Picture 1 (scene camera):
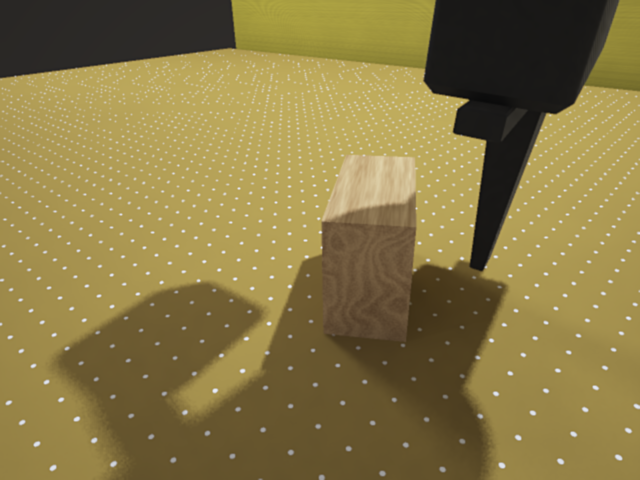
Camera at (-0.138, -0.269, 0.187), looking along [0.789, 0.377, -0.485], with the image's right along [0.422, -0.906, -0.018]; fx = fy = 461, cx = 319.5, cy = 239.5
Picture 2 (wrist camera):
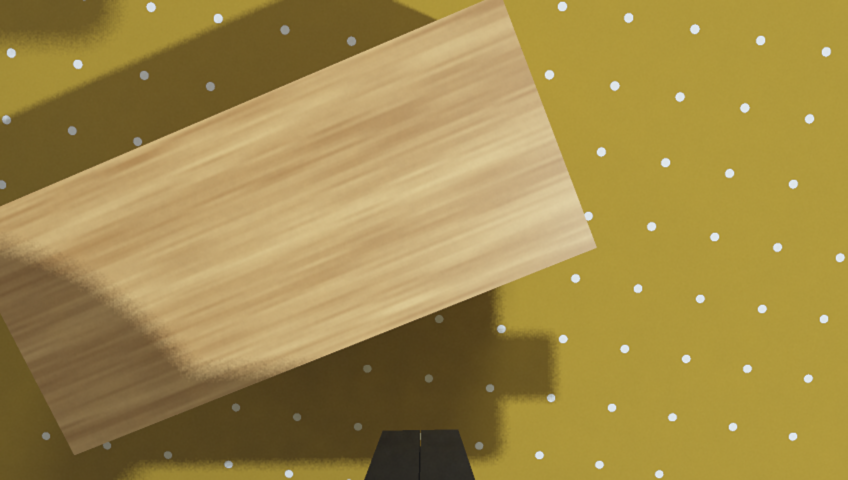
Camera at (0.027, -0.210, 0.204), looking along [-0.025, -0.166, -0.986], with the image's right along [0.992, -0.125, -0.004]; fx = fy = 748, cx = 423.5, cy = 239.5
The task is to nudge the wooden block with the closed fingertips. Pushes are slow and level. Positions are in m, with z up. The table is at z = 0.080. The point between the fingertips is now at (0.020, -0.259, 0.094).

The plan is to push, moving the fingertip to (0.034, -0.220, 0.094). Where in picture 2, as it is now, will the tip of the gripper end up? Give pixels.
(485, 179)

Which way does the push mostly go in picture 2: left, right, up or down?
up

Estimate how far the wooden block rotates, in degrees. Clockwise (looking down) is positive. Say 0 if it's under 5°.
-22
